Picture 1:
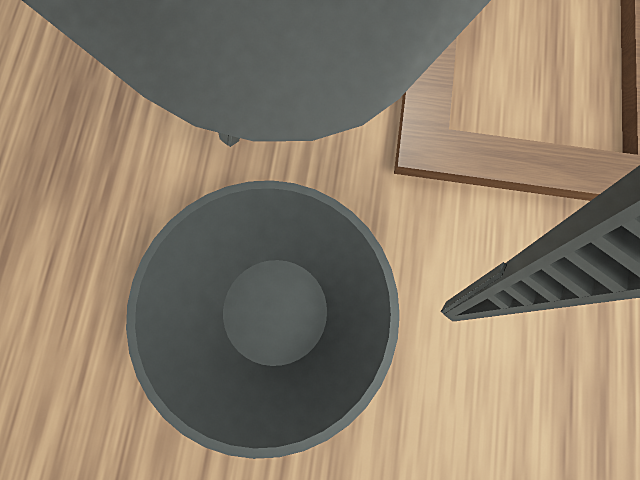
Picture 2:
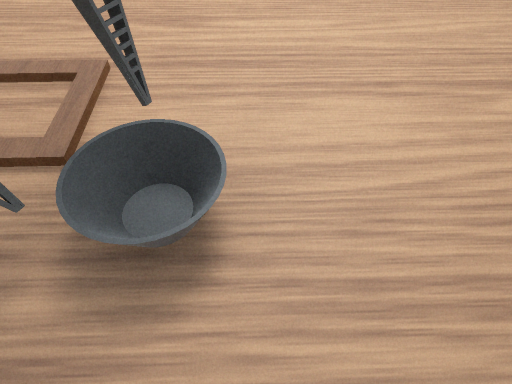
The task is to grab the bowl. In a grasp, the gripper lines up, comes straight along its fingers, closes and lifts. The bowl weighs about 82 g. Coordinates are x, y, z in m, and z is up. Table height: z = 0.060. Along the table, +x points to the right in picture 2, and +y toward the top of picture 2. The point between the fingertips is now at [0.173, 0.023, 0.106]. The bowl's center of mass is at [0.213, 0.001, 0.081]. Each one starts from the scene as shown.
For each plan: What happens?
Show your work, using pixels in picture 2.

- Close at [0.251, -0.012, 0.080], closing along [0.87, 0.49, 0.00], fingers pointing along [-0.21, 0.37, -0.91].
Open fingertips: [125, 247] and [273, 183]
Their height above the table: 0.020 m
Way in: a finger hits the bowl at [118, 243].
Answer: A finger hits the bowl on the way in.

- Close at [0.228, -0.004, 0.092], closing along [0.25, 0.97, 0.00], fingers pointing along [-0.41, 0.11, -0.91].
Open fingertips: [131, 264] and [198, 139]
Their height above the table: 0.032 m
Way in: clear.
The fingers overlap it by 0.017 m from their tips.
Width at the pads: 0.097 m
Once gripped, the pads press on it about 20° from head-on.
Weight: about 82 g
Center of mass: [152, 196]
The pads can hold that.
Answer: It's held firmly, and lifts cleanly.
